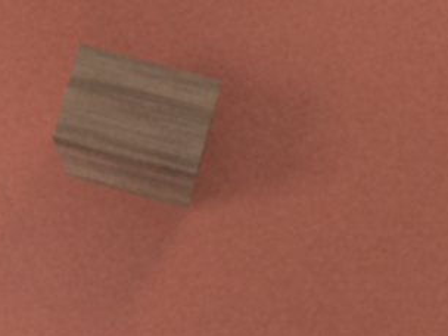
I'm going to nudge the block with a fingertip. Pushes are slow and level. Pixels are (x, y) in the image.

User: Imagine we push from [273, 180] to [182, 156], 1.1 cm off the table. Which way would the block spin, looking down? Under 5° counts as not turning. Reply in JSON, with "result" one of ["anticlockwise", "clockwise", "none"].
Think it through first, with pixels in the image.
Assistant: In the image, it goes mostly left.
The center of mass is at [138, 132]. Projected to the push's height, it's at [138, 144].
The push's line passes through the center of mass.
Pushing left, through the center of mass, slides it with almost no turn.
Answer: {"result": "none"}
